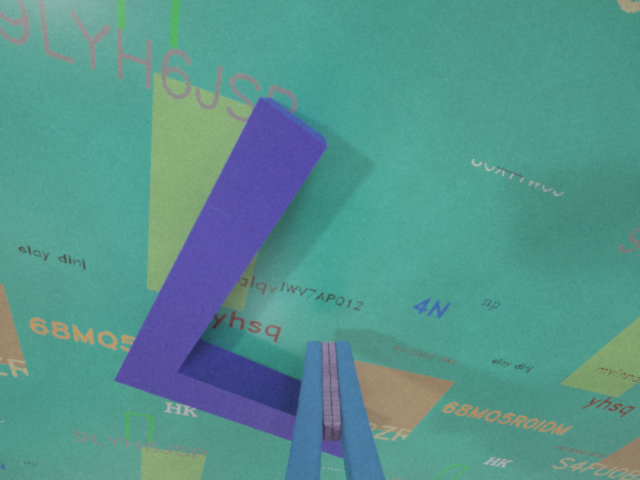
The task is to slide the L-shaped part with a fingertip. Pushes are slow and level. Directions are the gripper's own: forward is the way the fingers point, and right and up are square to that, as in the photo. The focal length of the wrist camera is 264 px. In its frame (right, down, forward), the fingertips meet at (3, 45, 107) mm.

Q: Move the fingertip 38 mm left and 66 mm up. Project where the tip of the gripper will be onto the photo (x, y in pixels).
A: (202, 190)

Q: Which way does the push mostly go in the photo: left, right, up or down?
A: up

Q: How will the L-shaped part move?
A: It slides, and turns counterclockwise by about 20° (seen from above).

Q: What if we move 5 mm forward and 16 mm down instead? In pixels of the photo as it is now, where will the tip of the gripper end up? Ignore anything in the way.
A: (326, 366)

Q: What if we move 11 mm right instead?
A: (355, 350)

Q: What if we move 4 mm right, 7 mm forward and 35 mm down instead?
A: (333, 386)

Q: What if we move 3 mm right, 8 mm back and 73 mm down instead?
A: (329, 463)

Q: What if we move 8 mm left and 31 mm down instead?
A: (307, 396)

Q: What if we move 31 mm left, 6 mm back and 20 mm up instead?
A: (241, 324)
